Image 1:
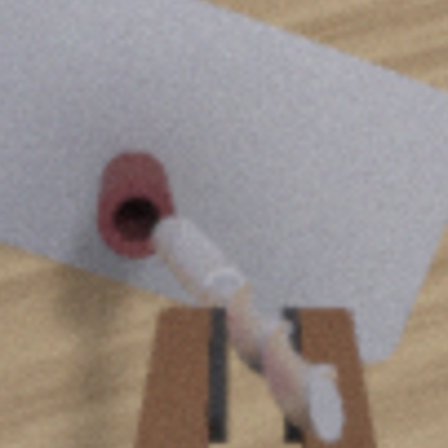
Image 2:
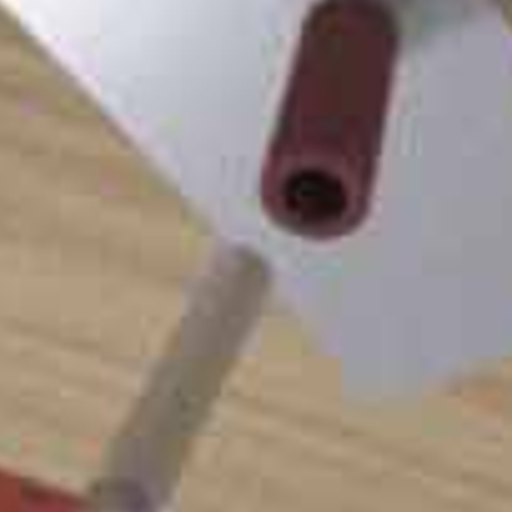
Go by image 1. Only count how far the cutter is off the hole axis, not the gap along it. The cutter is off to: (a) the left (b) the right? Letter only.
b

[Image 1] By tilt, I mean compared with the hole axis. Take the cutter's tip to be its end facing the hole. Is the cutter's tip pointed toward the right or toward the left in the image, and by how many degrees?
Toward the left, 8°
